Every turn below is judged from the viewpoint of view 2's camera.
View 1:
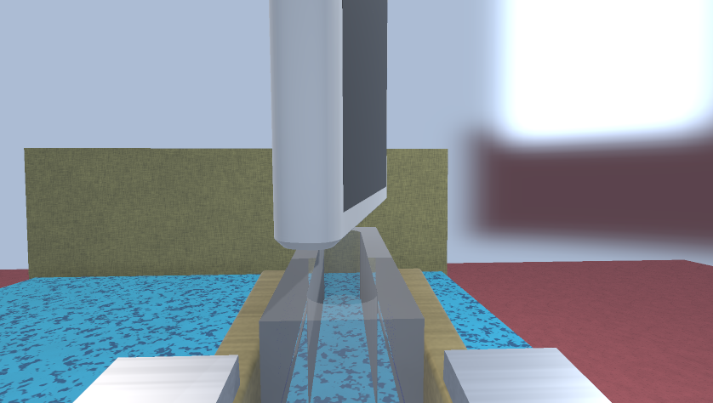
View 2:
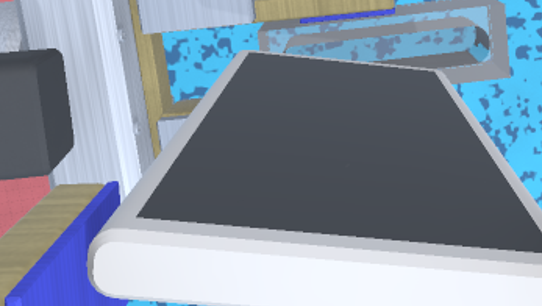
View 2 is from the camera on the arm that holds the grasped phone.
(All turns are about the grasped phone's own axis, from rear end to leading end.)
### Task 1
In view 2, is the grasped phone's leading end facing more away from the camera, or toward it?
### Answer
away
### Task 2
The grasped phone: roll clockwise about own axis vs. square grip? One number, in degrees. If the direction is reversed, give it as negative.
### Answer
8
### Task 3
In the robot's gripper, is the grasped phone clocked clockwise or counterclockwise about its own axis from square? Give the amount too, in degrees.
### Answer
8° clockwise
